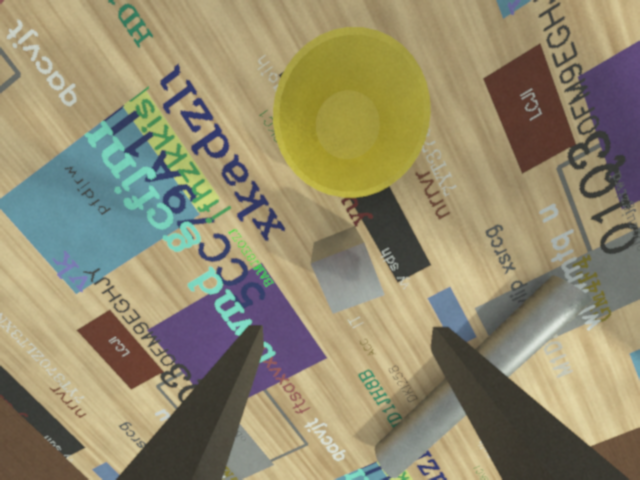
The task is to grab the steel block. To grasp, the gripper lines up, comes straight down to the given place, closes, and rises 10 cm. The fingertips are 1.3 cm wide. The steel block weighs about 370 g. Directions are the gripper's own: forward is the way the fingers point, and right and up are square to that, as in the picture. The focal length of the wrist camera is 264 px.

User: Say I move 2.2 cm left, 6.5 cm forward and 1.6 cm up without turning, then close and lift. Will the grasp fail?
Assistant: Yes

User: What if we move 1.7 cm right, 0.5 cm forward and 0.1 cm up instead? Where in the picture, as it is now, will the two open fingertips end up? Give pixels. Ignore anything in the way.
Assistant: (302, 327) and (465, 328)

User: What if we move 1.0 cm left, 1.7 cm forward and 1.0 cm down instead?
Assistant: (253, 332) and (397, 333)

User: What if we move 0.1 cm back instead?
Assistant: (262, 337) and (432, 338)

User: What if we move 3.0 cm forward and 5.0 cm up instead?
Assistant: (271, 215) and (418, 215)

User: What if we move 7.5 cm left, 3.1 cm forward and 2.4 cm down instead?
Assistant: (152, 339) and (278, 340)

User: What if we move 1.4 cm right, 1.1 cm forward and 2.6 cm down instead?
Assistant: (297, 368) and (444, 369)

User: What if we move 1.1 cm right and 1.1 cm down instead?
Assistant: (288, 357) and (453, 359)

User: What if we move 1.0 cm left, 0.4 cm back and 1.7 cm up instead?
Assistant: (234, 306) and (414, 307)
